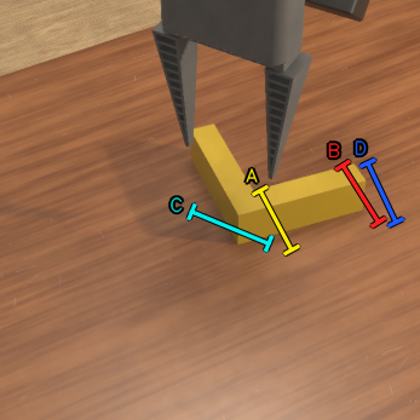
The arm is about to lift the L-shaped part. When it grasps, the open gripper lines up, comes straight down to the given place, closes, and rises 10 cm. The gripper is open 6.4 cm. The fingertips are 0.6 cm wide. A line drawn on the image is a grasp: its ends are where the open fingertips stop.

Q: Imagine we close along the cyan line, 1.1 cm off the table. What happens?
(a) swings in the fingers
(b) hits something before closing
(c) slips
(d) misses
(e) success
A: c
